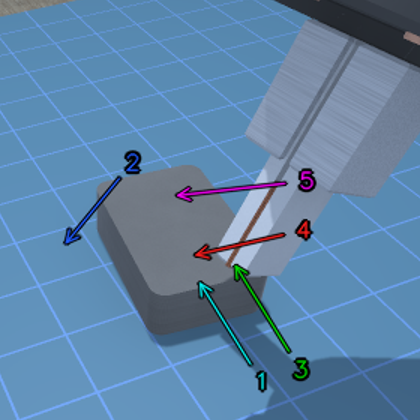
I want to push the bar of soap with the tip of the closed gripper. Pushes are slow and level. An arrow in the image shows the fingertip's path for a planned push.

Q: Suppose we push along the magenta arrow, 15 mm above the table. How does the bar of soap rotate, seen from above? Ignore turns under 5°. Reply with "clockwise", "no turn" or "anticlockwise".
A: anticlockwise
